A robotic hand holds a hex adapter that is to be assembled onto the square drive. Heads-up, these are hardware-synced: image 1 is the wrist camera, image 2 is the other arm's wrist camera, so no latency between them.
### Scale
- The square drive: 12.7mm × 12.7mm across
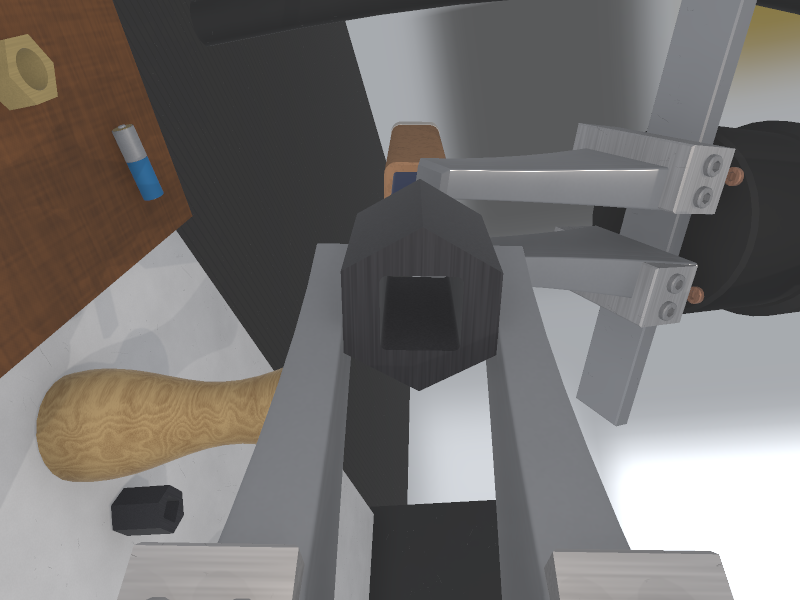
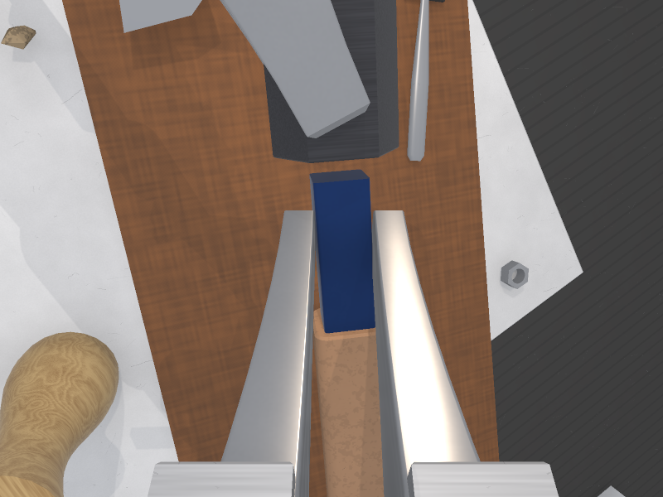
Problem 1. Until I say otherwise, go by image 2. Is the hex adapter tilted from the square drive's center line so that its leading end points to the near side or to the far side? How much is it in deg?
0°

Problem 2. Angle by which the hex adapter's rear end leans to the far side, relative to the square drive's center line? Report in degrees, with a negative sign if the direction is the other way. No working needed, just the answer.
0

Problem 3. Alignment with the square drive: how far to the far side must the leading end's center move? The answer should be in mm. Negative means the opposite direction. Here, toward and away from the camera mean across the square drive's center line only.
0.0

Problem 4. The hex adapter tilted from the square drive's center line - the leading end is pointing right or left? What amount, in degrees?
0°

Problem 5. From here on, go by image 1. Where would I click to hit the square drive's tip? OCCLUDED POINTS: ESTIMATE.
(418,239)

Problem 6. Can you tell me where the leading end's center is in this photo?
(418,247)

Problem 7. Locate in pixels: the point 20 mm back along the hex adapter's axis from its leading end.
(419,285)

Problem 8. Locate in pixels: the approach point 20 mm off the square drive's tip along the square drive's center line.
(419,274)

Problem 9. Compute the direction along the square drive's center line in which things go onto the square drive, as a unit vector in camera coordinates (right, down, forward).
[0.01, -0.42, 0.91]

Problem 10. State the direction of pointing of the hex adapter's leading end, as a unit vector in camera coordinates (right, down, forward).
[0.01, -0.42, 0.91]

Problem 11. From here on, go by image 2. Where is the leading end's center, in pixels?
(336,152)

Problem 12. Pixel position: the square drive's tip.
(338,175)

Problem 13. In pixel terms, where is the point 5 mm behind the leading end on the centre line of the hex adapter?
(335,130)

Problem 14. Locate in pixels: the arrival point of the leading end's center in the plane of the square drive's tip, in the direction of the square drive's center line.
(338,175)

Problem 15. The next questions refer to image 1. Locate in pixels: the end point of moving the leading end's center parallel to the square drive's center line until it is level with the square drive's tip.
(418,239)
